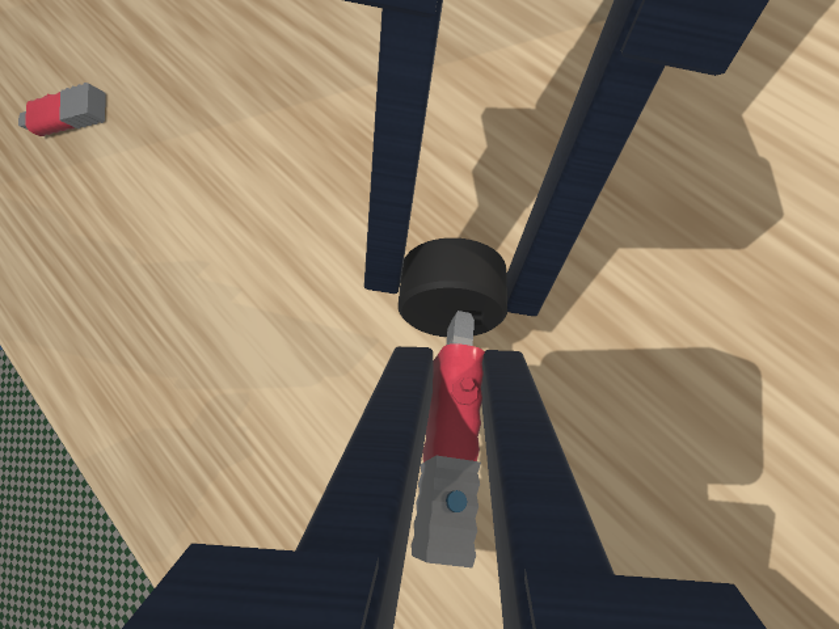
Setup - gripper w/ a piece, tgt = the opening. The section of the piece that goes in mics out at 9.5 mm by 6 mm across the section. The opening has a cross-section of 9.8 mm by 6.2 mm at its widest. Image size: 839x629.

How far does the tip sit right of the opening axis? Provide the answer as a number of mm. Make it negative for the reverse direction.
-3.9
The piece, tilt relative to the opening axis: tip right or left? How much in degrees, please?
3° right
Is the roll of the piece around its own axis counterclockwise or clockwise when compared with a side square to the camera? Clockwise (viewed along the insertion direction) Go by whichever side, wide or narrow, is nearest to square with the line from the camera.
Clockwise
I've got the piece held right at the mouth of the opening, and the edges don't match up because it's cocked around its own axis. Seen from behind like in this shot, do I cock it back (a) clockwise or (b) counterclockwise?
b
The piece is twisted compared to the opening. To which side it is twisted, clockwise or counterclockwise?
Clockwise
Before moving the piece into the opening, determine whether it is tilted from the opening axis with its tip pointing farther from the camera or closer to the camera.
Closer
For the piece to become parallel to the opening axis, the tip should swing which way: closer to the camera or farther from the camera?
Farther
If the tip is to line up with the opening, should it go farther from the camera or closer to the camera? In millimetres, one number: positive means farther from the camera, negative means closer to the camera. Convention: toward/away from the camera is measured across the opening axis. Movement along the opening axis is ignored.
6.3
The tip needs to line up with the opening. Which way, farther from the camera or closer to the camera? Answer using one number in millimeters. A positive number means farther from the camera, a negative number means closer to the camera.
6.3
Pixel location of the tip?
(461, 316)
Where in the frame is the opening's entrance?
(473, 318)
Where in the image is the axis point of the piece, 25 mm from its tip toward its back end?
(454, 393)
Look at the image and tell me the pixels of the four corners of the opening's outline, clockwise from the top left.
(464, 311), (483, 311), (481, 326), (463, 325)
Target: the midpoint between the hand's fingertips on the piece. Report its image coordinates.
(457, 371)
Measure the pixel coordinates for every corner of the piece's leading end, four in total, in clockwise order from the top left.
(457, 310), (470, 313), (464, 321), (452, 319)
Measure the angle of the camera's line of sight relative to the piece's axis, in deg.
64
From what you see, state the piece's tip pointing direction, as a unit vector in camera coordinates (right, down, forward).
[0.11, -0.89, 0.45]
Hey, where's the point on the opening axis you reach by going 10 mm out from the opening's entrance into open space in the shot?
(472, 346)
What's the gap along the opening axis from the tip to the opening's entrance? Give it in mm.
2.6 mm
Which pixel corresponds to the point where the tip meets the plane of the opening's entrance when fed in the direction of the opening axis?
(461, 309)
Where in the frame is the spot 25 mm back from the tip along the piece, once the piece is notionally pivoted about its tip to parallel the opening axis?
(458, 391)
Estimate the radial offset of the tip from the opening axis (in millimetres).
7.4
